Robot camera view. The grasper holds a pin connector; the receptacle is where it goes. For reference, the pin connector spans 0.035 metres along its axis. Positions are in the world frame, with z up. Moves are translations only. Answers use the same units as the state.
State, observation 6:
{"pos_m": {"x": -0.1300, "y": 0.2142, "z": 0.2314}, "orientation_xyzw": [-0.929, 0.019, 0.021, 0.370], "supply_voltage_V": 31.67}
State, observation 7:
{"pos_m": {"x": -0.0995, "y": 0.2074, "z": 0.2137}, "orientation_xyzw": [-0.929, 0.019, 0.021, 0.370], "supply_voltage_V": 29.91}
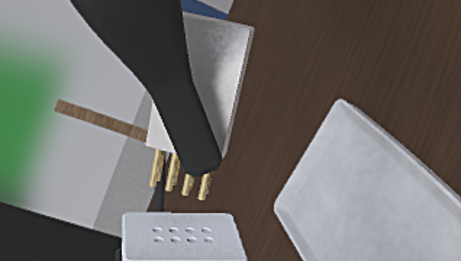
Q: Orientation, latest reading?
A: [-0.929, 0.019, 0.021, 0.370]
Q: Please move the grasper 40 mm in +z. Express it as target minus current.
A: {"x": 0.0000, "y": 0.0000, "z": 0.0400}
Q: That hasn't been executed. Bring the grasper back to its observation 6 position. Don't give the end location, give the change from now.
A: {"x": -0.0305, "y": 0.0068, "z": 0.0177}
